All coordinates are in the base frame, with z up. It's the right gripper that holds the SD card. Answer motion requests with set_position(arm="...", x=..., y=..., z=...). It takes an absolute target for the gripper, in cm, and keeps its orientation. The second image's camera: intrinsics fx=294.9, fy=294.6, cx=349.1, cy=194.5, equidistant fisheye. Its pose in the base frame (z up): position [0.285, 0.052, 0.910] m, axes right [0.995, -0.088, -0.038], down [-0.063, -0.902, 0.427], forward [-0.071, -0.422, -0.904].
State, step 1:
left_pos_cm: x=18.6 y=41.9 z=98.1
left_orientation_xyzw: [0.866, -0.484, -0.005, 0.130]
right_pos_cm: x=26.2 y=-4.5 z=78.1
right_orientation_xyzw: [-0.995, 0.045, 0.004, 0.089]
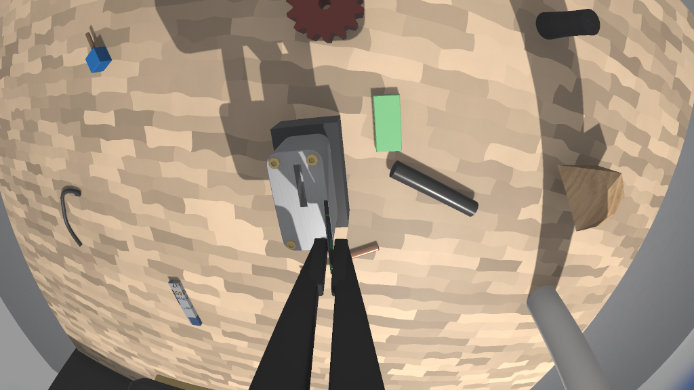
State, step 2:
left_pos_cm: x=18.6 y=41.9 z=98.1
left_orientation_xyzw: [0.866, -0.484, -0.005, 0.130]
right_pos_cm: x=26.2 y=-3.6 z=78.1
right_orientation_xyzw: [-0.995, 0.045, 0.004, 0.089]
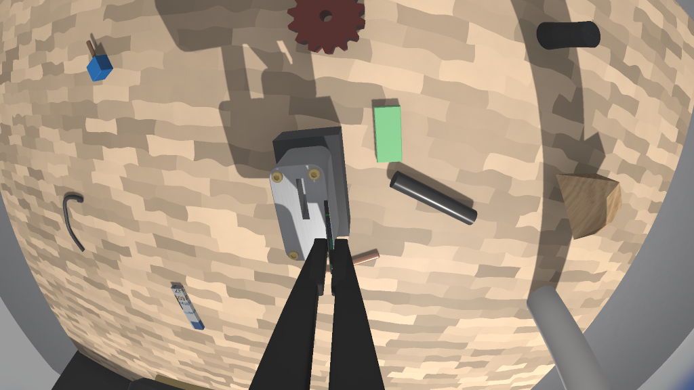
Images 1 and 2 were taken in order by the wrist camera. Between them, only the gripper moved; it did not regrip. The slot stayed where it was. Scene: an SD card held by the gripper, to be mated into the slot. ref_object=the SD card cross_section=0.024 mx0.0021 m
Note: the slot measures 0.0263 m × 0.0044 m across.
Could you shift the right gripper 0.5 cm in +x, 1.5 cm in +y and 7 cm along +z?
set_position(arm="right", x=26.7, y=-2.1, z=85.1)
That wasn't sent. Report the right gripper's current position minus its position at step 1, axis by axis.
x=0.0 y=0.9 z=0.0
